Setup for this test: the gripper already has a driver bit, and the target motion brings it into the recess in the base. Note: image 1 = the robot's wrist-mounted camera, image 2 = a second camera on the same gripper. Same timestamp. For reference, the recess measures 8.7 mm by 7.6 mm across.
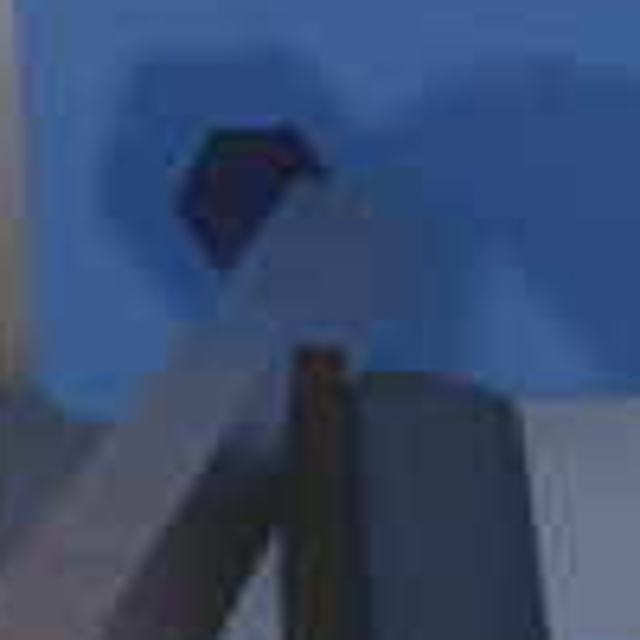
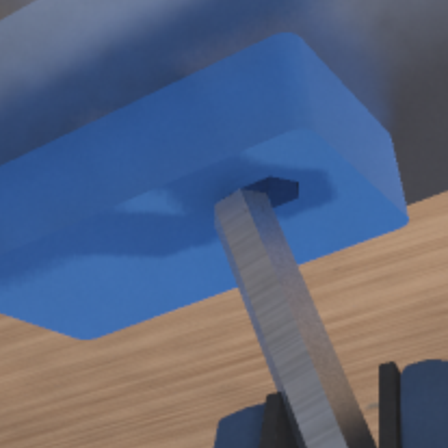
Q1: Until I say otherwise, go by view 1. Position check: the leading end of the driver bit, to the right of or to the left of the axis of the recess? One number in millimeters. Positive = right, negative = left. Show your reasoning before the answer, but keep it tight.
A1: Tip at [337, 247], recess at [258, 200]
Gap along the axis ≈ 1.4 mm
Pushed straight in, it lands at [335, 239]
Its miss has a component of 69.4 px right
Scale that way ≈ 19.86 px/mm
Offset = 69.4 / 19.86 = 3.5 mm
Answer: 3.5
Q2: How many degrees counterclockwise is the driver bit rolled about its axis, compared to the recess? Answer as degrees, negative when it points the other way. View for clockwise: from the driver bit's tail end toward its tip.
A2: -5
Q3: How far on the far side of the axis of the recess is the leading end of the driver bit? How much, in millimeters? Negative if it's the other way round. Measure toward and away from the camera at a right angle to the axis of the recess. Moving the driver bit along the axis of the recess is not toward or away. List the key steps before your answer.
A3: View 1: tip at [337, 247], recess at [258, 200]
View 2: tip at [238, 206], recess at [270, 193]
Let g be the gap along the axis, d the offset away from view 1's camera, and s the offset to the right in view 1
s ≈ 3.5 mm
In view 1 it looks 2.8 mm out along the axis: 0.27 g + 0.96 d - 0.05 s = 2.8
In view 2 it looks 1.2 mm out along the axis: 0.87 g - 0.41 d + 0.28 s = 1.2
Solving: g = 1.5 mm, d = 2.7 mm
Answer: 2.7
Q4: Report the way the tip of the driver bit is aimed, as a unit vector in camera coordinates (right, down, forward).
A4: [0.30, -0.14, 0.94]
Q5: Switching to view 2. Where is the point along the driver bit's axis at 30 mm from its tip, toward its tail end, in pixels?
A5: [320, 406]
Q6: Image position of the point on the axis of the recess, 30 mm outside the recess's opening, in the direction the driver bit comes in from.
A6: [300, 416]
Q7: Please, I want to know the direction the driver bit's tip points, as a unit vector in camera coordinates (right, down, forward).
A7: [-0.36, -0.74, 0.57]
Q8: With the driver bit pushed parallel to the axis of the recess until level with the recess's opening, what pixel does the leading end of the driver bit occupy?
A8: [237, 196]
